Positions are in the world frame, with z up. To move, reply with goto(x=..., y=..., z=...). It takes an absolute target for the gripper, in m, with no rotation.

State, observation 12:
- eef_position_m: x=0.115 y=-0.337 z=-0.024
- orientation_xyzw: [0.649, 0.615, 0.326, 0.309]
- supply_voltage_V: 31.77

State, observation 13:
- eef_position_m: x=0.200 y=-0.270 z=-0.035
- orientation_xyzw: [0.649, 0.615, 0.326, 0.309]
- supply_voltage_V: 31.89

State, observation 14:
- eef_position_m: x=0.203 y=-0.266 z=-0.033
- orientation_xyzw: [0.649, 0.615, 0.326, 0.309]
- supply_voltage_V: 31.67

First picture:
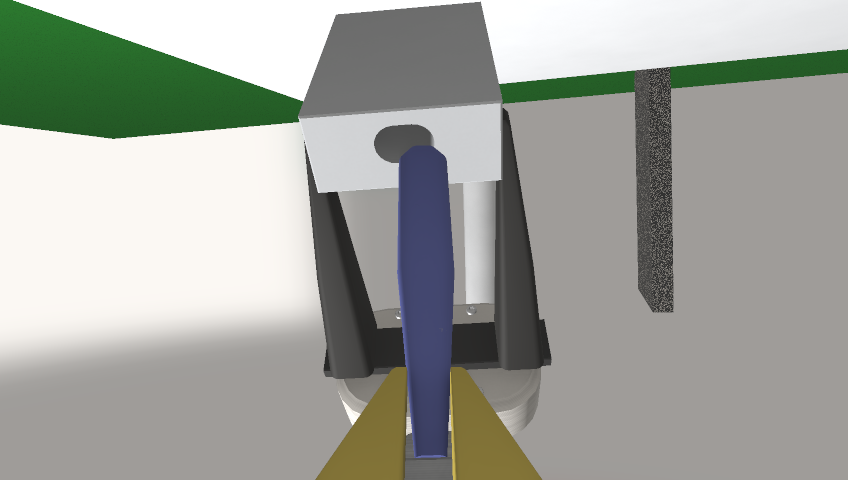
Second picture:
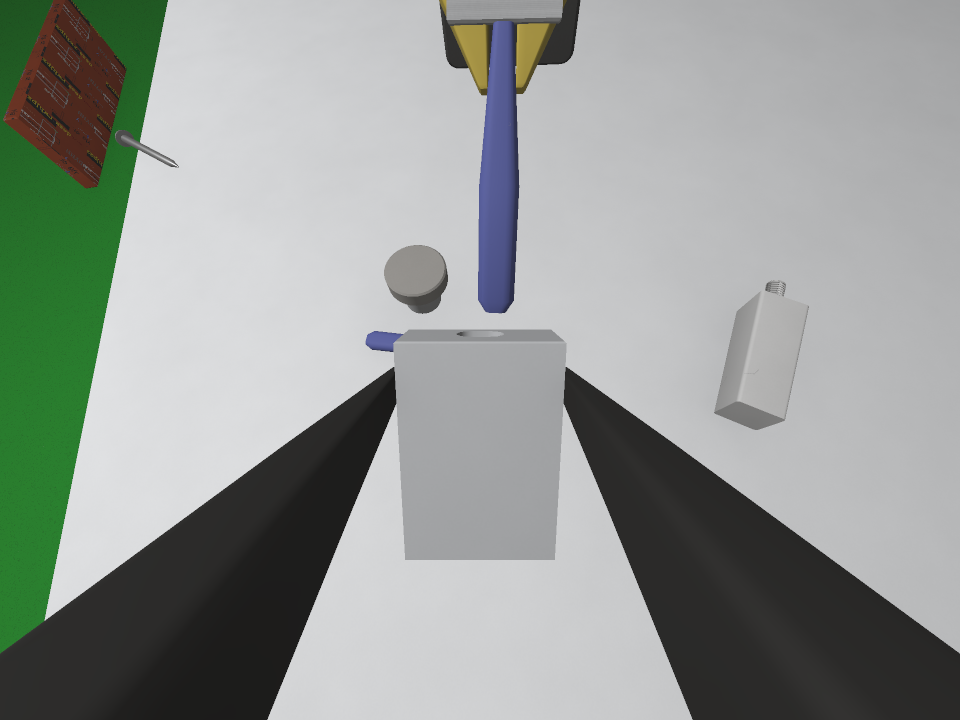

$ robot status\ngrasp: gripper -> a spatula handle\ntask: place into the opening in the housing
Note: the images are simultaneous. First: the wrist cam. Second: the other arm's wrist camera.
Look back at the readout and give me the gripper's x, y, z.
x=0.203 y=-0.266 z=-0.033
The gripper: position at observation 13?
x=0.200 y=-0.270 z=-0.035
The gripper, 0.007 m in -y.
goto(x=0.203, y=-0.273, z=-0.033)
